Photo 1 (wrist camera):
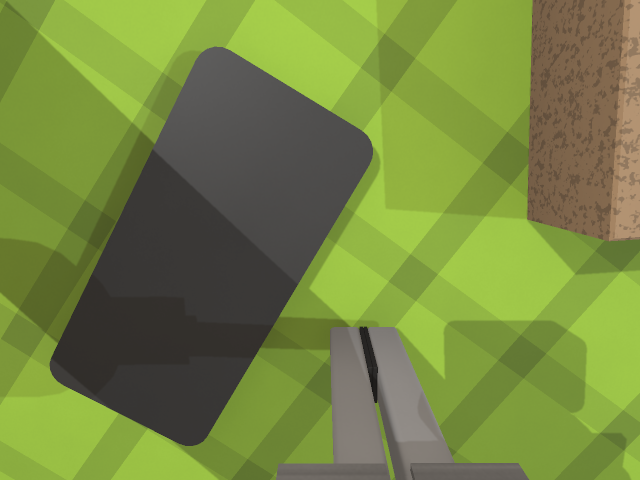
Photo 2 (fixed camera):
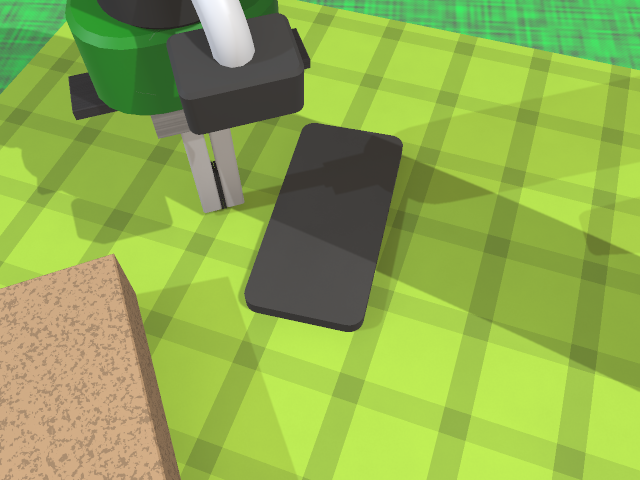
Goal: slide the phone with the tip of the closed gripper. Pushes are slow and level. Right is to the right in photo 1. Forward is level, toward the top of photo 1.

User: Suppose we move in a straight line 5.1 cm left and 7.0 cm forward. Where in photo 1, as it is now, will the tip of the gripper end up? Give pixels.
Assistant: [216, 149]

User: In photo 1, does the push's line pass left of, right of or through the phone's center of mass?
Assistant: Right of it

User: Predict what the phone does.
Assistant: It slides, and turns counterclockwise by about 40° (seen from above).

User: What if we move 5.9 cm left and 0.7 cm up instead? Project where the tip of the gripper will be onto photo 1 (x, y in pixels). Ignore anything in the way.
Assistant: [200, 349]

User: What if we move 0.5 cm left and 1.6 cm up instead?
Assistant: [351, 362]

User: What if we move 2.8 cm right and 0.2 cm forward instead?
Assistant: [438, 336]
